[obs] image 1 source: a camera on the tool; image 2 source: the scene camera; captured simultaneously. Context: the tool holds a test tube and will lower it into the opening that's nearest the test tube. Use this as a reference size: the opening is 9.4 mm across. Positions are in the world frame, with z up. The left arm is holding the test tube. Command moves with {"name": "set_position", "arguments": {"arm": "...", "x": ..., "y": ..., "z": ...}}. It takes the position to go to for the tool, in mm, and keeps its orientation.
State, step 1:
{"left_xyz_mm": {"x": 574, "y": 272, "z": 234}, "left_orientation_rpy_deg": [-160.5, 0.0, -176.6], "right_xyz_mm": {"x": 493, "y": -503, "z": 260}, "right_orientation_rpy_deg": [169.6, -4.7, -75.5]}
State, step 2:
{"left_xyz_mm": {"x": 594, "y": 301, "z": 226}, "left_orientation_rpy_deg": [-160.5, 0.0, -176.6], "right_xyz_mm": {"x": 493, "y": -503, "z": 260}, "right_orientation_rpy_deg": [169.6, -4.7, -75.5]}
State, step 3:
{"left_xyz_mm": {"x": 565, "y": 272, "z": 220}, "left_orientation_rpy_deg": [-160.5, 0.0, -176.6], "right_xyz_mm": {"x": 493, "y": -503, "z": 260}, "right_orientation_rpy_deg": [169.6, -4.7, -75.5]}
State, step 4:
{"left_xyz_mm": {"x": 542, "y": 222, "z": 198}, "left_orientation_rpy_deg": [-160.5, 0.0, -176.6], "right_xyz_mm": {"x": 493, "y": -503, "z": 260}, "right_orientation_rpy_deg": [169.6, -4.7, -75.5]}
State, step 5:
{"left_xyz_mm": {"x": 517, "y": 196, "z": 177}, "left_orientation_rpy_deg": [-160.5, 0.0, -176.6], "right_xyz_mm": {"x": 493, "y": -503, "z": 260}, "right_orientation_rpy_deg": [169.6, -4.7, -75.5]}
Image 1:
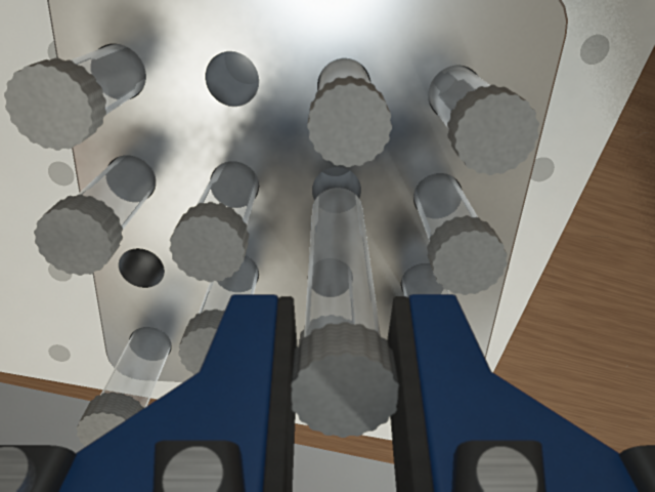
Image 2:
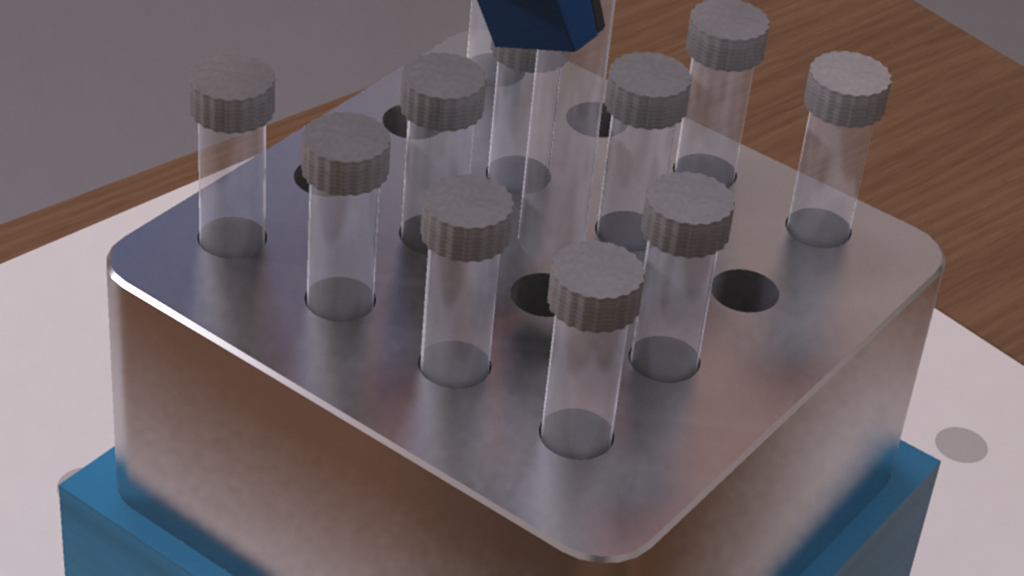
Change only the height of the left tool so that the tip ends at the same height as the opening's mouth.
{"name": "set_position", "arguments": {"arm": "left", "x": 517, "y": 196, "z": 168}}
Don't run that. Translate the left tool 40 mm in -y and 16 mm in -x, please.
{"name": "set_position", "arguments": {"arm": "left", "x": 501, "y": 156, "z": 177}}
